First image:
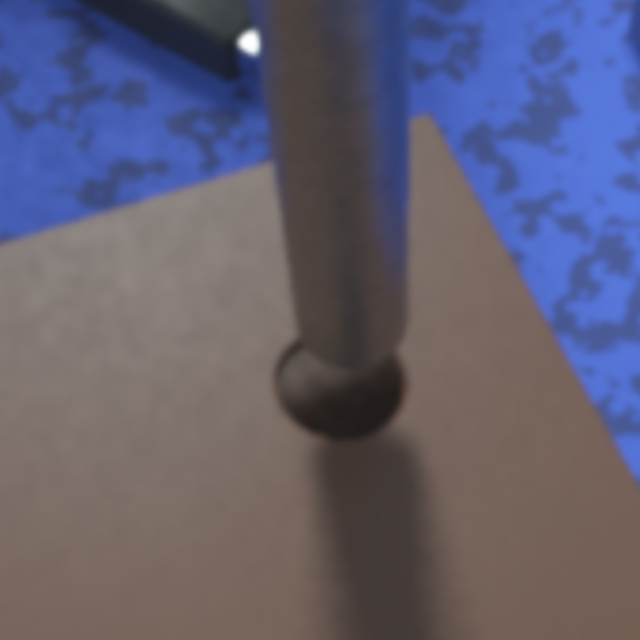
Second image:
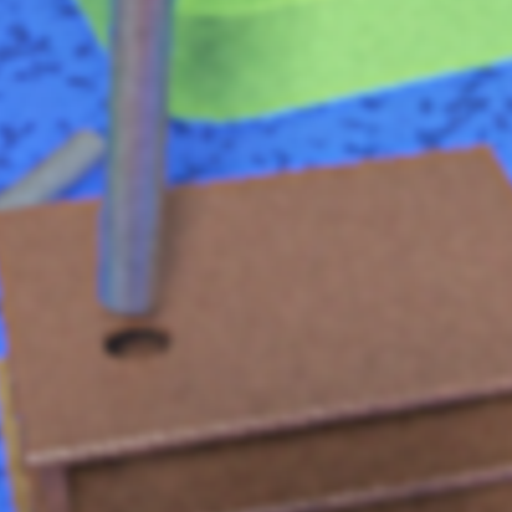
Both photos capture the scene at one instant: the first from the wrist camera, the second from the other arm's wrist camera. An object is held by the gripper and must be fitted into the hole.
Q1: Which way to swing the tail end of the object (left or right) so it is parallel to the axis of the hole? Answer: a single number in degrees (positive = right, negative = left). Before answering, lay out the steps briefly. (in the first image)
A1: Tip at [351, 317]
30 mm back along its center line: [338, 112]
If it were straight, that would be at [376, 55]
The difference has a component of 32.7 px left
At about 16.22 px/mm, that's 32.7 / 16.22 = 2.0 mm
Its tail end leans asin(2.0 / 30) = 4° that way, so its tip points right
Answer: 4
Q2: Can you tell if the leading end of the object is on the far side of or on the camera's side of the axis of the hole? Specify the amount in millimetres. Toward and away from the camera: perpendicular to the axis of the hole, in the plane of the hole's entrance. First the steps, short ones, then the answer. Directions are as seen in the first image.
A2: The first image: tip at [351, 317], hole at [341, 382]
The second image: tip at [128, 297], hole at [136, 338]
Let g be the gap along the axis, d the offset away from the first image's camera, and s the offset to the right in the first image
s ≈ 0.4 mm
In the first image it looks 5.1 mm out along the axis: 0.51 g + 0.86 d = 5.1
In the second image it looks 6.1 mm out along the axis: 0.8 g - 0.55 d + 0.22 s = 6.1
Solving: g = 8.2 mm, d = 1.0 mm
Answer: 1.0 mm to the far side
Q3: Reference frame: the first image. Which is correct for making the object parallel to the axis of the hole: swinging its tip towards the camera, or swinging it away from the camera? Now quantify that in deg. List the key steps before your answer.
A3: If it were straight, the object would be seen about 33° from end-on
It's seen about 25° from end-on
Its tail end leans 33 - 25 = 8° towards the camera, so its tip points away from the camera
Answer: 8° towards
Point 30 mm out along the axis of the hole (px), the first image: [362, 150]
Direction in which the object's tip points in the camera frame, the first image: [0.02, 0.36, 0.93]
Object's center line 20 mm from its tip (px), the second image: [134, 171]
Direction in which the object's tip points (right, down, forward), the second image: [-0.08, 0.90, 0.43]
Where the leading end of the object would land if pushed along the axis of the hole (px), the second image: [131, 342]
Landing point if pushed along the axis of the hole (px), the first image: [346, 371]
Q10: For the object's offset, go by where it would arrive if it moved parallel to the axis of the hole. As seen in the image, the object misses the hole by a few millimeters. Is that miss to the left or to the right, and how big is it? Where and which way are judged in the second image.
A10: To the left, 0.7 mm
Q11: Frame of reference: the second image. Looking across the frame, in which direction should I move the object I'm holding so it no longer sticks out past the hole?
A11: To the right.
